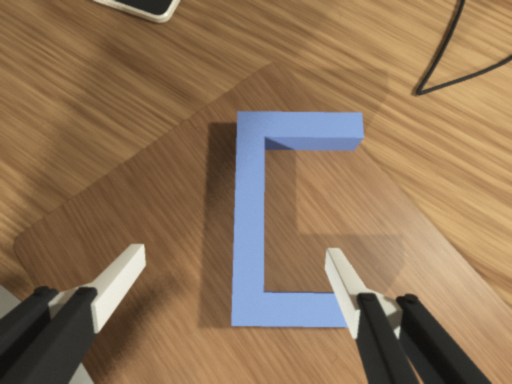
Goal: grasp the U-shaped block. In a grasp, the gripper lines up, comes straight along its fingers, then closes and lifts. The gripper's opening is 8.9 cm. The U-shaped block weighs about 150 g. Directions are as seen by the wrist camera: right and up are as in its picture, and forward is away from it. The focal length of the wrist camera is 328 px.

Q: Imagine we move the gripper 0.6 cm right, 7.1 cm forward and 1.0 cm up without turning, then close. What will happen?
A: It's held firmly, and lifts cleanly.

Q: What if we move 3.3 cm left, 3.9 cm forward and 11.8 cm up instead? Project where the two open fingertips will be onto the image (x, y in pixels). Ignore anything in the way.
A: [112, 49] and [257, 52]

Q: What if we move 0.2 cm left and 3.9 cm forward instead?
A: [162, 242] and [308, 245]
